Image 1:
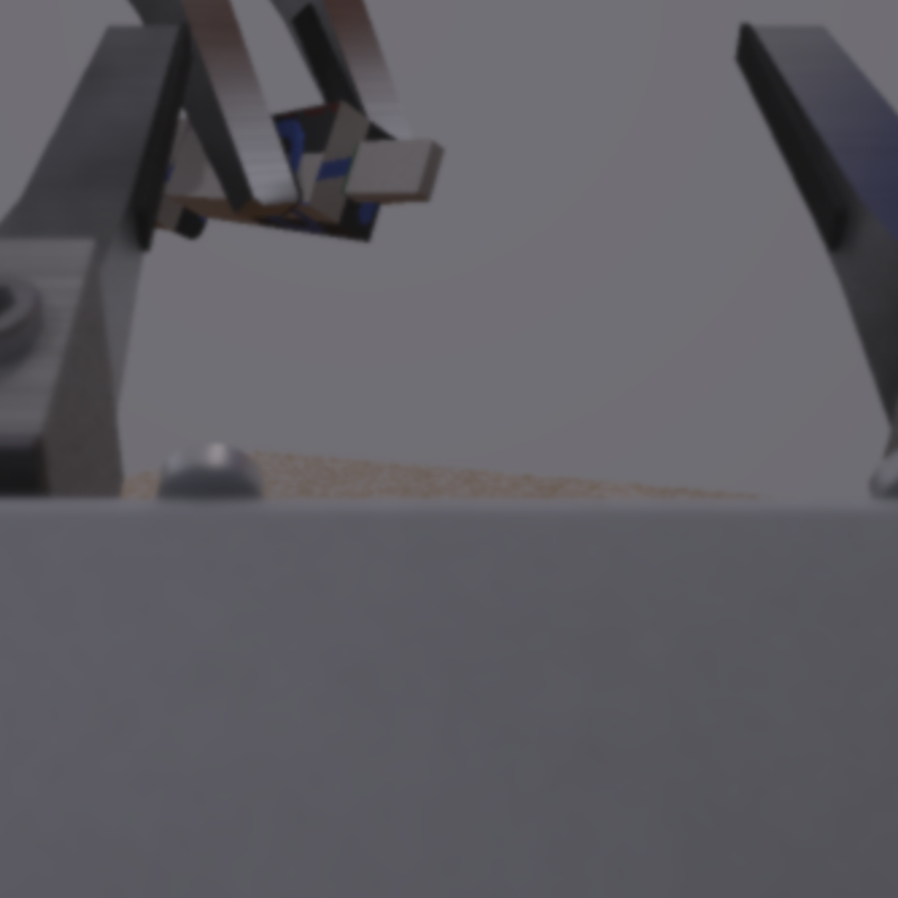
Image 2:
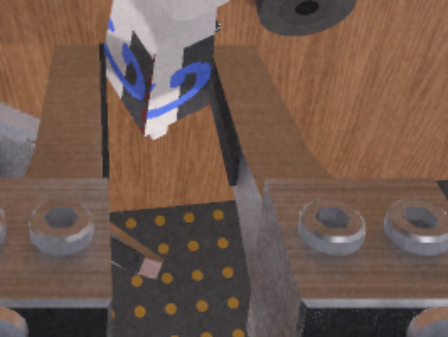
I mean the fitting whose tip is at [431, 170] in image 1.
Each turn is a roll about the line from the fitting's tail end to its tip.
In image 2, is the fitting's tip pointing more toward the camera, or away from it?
away
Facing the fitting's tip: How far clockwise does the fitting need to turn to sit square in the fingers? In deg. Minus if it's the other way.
-28
